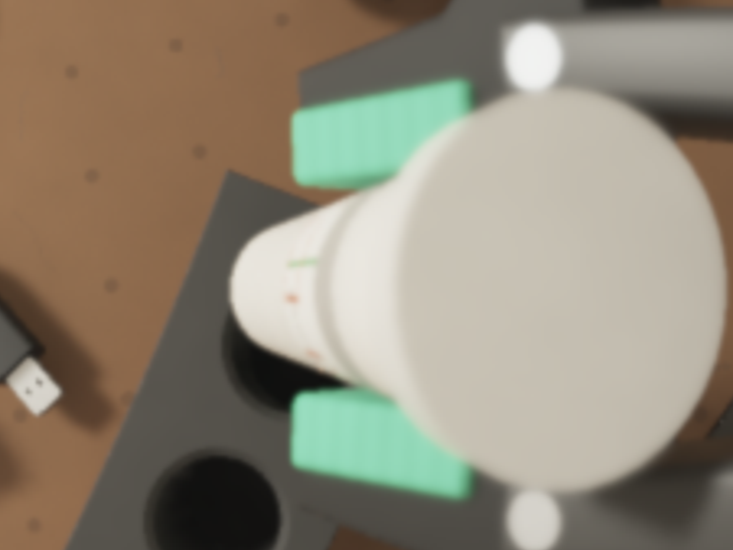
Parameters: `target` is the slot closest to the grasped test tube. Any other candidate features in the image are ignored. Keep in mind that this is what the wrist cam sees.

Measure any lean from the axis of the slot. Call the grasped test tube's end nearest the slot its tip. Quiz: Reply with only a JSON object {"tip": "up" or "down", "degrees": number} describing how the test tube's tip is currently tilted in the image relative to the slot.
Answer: {"tip": "up", "degrees": 6}
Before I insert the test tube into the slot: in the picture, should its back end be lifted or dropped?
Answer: Lifted
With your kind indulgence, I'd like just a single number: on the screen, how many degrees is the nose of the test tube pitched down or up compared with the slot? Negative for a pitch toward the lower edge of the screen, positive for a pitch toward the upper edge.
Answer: +6°
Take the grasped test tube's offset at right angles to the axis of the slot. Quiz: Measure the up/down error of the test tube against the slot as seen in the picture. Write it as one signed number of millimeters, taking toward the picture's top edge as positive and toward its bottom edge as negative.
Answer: +8 mm
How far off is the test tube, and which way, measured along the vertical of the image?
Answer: 8 mm toward the top
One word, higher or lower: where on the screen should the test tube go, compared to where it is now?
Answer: lower
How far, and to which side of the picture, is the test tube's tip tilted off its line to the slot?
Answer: 12° to the left
